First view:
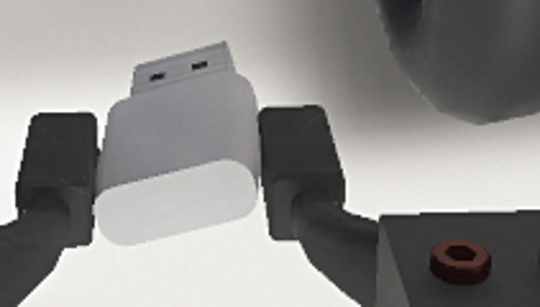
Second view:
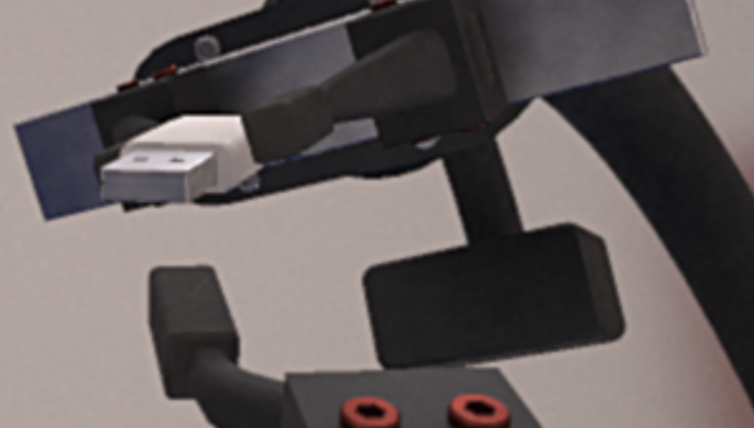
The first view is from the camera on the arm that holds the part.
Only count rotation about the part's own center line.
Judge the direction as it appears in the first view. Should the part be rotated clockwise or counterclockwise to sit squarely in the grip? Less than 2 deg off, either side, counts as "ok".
Clockwise
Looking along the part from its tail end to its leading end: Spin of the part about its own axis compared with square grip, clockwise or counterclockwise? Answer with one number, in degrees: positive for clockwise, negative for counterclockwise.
-16
